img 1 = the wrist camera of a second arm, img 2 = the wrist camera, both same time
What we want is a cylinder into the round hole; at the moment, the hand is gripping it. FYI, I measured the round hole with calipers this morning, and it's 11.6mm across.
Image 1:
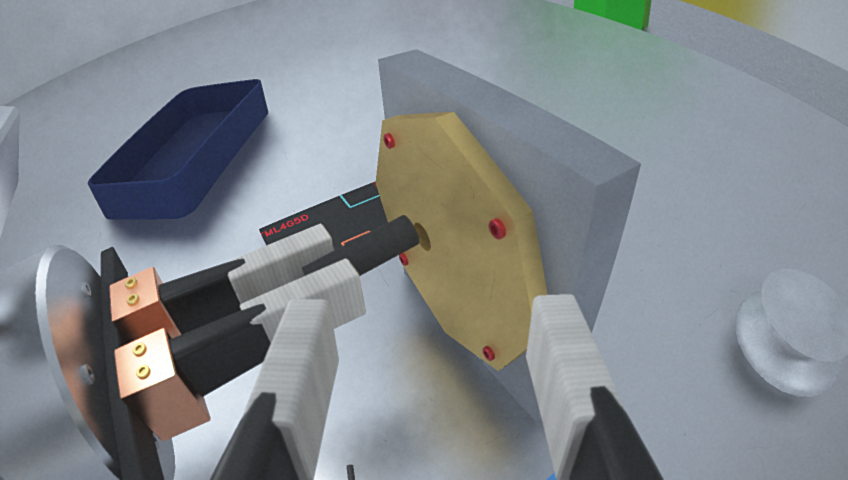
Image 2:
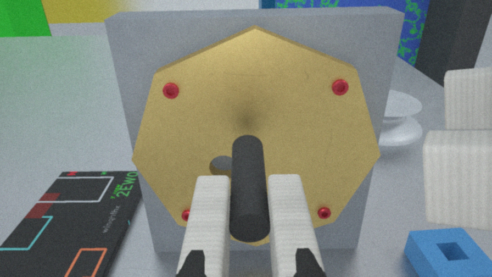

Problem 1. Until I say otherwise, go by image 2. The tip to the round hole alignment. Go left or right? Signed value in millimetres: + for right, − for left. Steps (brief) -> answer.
Tip at (247, 147), round hole at (223, 167)
Gap along the axis ≈ 9.5 mm
Pushed straight in, it lands at (247, 134)
Its miss has a component of 22.1 px right
Scale that way ≈ 2.58 px/mm
Offset = 22.1 / 2.58 = 8.6 mm
So: -8.6

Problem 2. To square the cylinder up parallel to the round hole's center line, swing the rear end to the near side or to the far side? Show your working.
If it were straight, the cylinder would be seen about 31° from end-on
It's seen about 35° from end-on
Its rear end leans 35 - 31 = 4° to the far side, so its tip points to the near side
So: Near side

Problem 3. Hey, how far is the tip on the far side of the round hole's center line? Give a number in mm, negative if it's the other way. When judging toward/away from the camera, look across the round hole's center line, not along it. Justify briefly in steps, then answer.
Image 2: tip at (247, 147), round hole at (223, 167)
Image 1: tip at (410, 229), round hole at (422, 236)
Let g be the gap along the axis, d the offset away from image 2's camera, and s the offset to the right in image 2
s ≈ 8.5 mm
In image 2 it looks -7.7 mm out along the axis: 0.57 g + 0.82 d - 0.05 s = -7.7
In image 1 it looks 2.6 mm out along the axis: 0.93 g + 0.27 d - 0.24 s = 2.6
Solving: g = 9.5 mm, d = -15.5 mm
So: -15.5
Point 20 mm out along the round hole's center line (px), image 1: (374, 259)
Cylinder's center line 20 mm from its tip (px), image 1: (356, 258)
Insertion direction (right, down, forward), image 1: [0.84, -0.40, 0.36]
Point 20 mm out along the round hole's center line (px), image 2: (220, 200)
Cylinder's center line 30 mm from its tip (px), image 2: (249, 210)
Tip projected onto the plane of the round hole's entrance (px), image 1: (434, 218)
